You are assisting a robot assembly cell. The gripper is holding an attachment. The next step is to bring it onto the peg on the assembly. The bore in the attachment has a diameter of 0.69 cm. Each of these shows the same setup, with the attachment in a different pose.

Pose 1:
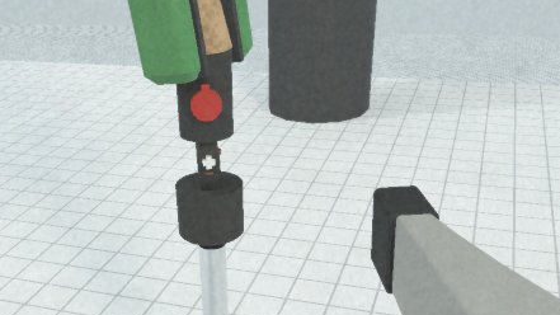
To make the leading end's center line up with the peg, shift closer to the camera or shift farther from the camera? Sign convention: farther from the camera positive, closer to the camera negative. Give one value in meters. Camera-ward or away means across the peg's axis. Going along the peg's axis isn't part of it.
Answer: 0.0000

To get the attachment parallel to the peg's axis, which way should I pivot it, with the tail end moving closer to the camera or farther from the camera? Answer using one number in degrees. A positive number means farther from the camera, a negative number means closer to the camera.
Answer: 0

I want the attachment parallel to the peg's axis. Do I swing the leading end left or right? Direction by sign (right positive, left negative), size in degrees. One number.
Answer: 0

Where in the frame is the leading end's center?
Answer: (211, 231)

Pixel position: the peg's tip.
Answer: (212, 243)

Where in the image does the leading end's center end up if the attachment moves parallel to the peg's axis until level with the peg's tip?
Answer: (212, 243)

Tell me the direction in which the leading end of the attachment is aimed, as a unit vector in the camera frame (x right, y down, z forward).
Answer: [0.05, 0.84, 0.53]

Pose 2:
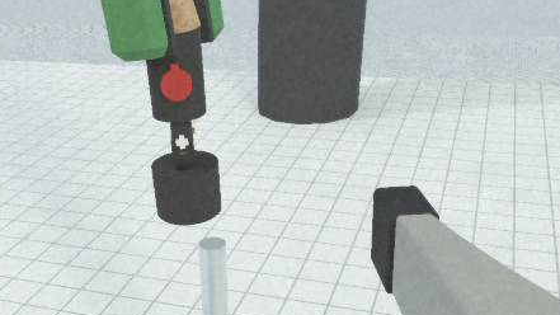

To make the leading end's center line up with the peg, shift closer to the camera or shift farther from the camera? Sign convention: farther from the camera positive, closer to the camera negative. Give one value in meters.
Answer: -0.0033

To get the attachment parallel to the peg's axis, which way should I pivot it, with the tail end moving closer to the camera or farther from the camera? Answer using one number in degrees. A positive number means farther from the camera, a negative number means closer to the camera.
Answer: 2

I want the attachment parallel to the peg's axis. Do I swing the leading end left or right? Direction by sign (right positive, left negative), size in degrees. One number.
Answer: -2

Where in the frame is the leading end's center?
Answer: (189, 210)

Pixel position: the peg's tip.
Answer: (212, 243)

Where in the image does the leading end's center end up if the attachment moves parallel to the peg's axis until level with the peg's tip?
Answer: (191, 237)

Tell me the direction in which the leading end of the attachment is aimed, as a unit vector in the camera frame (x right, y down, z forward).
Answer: [0.08, 0.83, 0.56]

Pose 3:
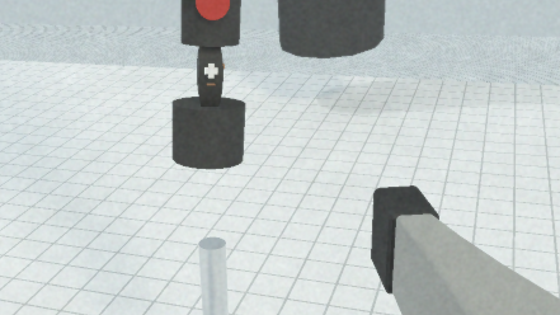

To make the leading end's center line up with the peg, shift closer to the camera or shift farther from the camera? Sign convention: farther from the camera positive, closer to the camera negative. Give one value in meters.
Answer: 0.0044

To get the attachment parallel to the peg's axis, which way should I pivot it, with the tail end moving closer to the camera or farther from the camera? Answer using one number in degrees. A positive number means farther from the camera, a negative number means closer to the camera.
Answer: -6

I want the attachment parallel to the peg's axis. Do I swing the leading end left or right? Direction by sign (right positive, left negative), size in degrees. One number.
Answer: 4

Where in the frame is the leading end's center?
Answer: (207, 159)

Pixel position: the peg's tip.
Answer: (212, 243)

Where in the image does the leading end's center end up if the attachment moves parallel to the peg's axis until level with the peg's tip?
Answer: (212, 252)

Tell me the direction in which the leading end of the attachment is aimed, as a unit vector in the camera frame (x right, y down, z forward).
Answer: [-0.02, 0.90, 0.44]
